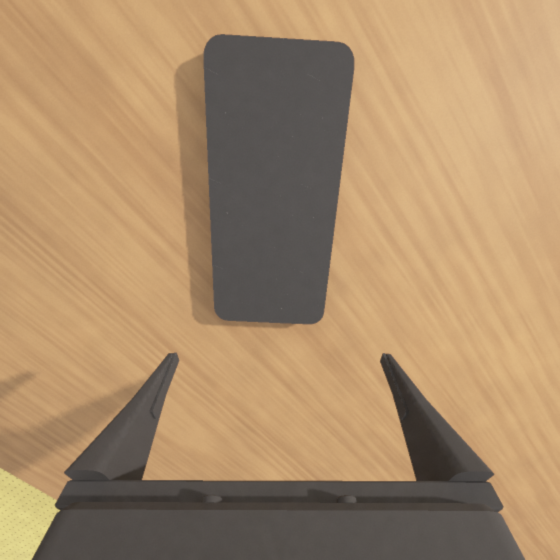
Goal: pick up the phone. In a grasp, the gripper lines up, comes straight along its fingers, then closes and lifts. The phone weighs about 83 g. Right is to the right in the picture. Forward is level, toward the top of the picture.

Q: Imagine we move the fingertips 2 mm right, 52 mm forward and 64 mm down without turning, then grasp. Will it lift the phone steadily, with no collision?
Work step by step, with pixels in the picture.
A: Open fingertips: (208, 220) and (357, 220)
Their height above the table: 3 mm
Way in: clear.
The fingers overlap it by 7 mm from their tips.
Width at the pads: 73 mm
Once gripped, the pads press on it head-on.
Weight: about 83 g
Center of mass: (273, 205)
The pads can hold that.
Answer: Yes

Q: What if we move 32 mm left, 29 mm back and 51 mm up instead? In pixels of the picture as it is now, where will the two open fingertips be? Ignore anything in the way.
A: (22, 542) and (322, 543)

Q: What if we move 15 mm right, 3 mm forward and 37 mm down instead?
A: (226, 311) and (383, 312)

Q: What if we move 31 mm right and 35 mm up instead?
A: (235, 423) and (517, 424)

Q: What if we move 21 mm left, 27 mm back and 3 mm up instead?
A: (139, 407) and (331, 408)

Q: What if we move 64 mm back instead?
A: (194, 455) and (364, 455)

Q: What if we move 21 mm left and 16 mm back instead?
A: (139, 384) and (332, 385)

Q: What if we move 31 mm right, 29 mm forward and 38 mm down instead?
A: (253, 268) and (419, 268)
